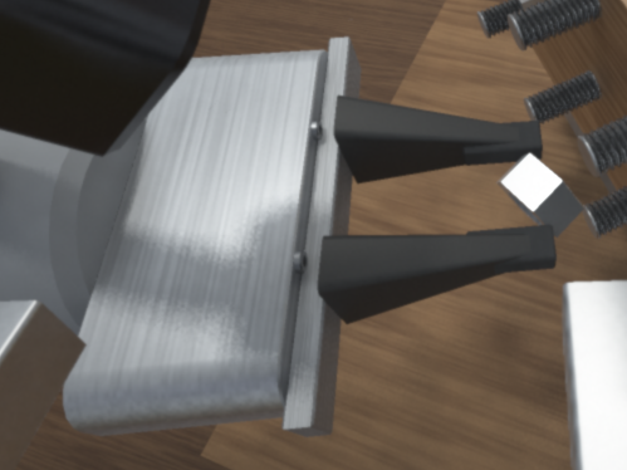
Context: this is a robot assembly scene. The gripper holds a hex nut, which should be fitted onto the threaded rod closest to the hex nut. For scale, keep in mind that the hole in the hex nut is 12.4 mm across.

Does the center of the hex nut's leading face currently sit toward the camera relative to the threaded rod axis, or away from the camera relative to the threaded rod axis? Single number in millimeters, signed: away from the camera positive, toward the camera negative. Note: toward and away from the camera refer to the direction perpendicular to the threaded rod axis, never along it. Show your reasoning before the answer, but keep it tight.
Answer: Leading end at [553, 180], threaded rod at [586, 157]
Gap along the axis ≈ 10.1 mm
Pushed straight on, it lands at [588, 164]
Its miss has a component of 1.0 px away from the camera
Scale that way ≈ 0.77 px/mm
Offset = 1.0 / 0.77 = 1.3 mm
So: 1.3
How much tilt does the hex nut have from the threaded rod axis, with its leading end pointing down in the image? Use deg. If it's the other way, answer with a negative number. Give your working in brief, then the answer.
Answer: Leading end at [553, 180]
10 mm back along its center line: [526, 208]
If it were straight, that would be at [517, 196]
The difference has a component of 14.5 px down in the image
At about 3.99 px/mm, that's 14.5 / 3.99 = 3.6 mm
Its back end leans asin(3.6 / 10) = 21° that way, so its leading end points up in the image
So: -21
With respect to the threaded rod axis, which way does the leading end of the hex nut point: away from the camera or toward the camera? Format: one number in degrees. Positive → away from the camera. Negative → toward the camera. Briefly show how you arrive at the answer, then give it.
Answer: If it were straight, the hex nut would be seen about 82° from end-on
It's seen about 81° from end-on
Its back end leans 82 - 81 = 1° toward the camera, so its leading end points away from the camera
So: 1
